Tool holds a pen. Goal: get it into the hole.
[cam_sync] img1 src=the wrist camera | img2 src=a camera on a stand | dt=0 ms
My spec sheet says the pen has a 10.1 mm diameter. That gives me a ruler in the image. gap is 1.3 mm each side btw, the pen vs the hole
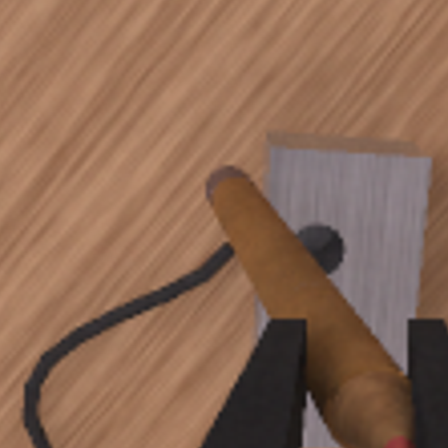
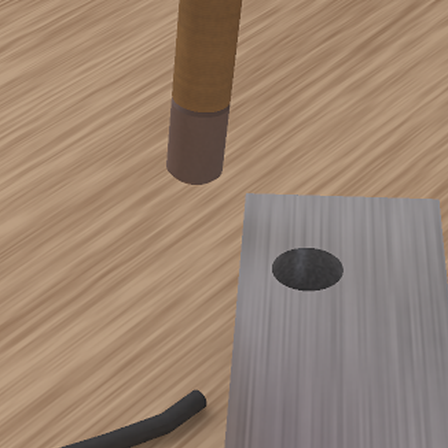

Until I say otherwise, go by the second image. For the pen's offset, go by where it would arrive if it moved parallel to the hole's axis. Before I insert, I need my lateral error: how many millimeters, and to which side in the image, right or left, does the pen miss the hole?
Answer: 20.5 mm, left
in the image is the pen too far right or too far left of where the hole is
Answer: too far left
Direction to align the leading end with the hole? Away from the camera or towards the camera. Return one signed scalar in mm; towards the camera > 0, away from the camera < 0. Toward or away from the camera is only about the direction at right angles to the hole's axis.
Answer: 15.5
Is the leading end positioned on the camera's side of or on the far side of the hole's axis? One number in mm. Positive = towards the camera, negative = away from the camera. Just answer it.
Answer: -15.5
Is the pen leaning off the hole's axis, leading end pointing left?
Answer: yes
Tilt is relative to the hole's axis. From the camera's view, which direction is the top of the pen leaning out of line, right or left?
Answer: Right
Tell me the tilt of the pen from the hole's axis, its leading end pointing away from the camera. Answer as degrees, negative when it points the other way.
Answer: 0
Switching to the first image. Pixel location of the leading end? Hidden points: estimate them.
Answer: [228, 188]
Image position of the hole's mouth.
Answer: [317, 250]
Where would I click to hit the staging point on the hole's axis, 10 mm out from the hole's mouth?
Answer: [320, 261]
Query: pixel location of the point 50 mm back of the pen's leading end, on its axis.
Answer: [260, 238]
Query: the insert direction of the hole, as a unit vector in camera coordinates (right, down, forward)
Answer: [-0.12, -0.25, 0.96]
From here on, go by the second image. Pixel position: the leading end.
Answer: [193, 172]
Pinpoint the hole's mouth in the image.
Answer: [307, 269]
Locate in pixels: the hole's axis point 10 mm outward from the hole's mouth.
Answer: [310, 221]
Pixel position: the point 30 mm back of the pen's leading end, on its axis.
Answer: [209, 12]
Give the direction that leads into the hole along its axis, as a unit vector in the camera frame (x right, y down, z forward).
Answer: [0.01, 0.68, 0.73]
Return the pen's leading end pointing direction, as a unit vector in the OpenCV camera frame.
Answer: [-0.09, 0.68, 0.72]
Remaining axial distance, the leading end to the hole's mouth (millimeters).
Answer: 9.5 mm
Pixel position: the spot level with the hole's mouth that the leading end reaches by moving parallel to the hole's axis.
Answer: [194, 216]
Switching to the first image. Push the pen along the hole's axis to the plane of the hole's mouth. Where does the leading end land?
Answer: [228, 181]
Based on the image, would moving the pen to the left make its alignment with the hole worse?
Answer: Yes
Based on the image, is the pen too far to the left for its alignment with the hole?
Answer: Yes
